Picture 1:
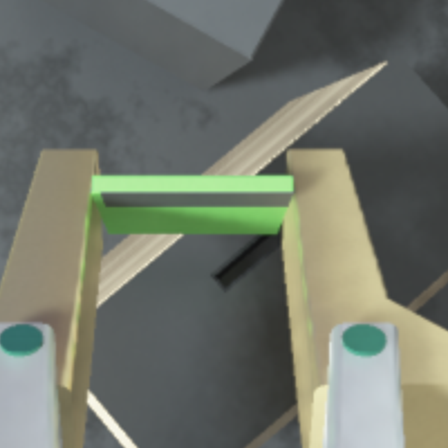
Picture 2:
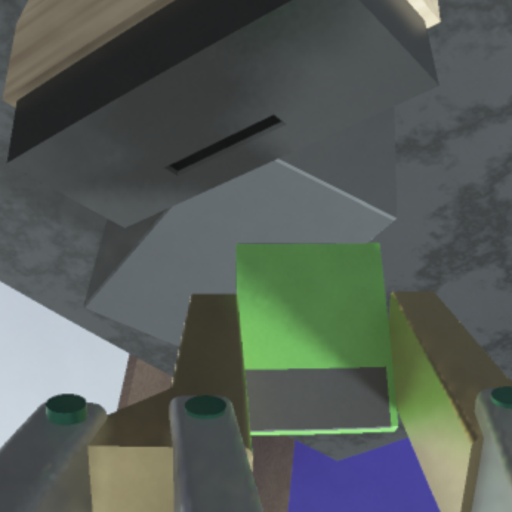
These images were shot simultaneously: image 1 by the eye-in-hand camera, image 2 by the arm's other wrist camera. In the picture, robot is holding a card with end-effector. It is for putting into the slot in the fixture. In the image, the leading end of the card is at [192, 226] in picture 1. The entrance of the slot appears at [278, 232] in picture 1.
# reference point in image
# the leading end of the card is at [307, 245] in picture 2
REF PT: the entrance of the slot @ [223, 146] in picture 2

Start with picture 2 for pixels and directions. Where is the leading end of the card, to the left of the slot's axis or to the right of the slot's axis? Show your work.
Leading end at [307, 245], slot at [223, 146]
Gap along the axis ≈ 22.0 mm
Pushed straight in, it lands at [300, 138]
Its miss has a component of 77.0 px to the right
Scale that way ≈ 5.52 px/mm
Offset = 77.0 / 5.52 = 13.9 mm
Final answer: right

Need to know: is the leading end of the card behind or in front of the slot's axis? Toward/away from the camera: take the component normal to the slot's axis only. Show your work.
Leading end at [307, 245], slot at [223, 146]
Gap along the axis ≈ 22.0 mm
Pushed straight in, it lands at [300, 138]
Its miss has a component of 4.8 px toward the viewer
Scale that way ≈ 3.2 px/mm
Offset = 4.8 / 3.2 = 1.5 mm
Final answer: in front

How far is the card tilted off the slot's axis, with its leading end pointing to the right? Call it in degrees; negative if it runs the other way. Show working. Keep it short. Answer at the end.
Leading end at [307, 245]
30 mm back along its center line: [318, 419]
If it were straight, that would be at [318, 419]
The difference has a component of 0.0 px to the left
At about 6.61 px/mm, that's 0.0 / 6.61 = 0.0 mm
Its tail end leans asin(0.0 / 30) = 0° that way
Final answer: 0

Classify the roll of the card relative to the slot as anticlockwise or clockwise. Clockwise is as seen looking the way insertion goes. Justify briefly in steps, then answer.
Across its leading end, its midline runs from [235, 246] to [378, 245]
Matched to the slot, that would run from [250, 267] to [369, 222]
So it's rolled about 40° clockwise
Final answer: clockwise
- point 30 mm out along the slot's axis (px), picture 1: [293, 198]
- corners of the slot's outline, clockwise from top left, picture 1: [214, 275], [330, 176], [341, 189], [225, 288]
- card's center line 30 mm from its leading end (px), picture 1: [192, 187]
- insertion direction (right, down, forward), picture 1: [0.00, 0.17, 0.98]
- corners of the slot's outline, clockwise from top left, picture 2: [168, 167], [273, 117], [282, 124], [177, 173]
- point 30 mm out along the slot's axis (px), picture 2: [225, 296]
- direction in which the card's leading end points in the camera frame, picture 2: [0.00, -0.84, 0.54]
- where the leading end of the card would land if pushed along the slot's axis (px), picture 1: [192, 248]
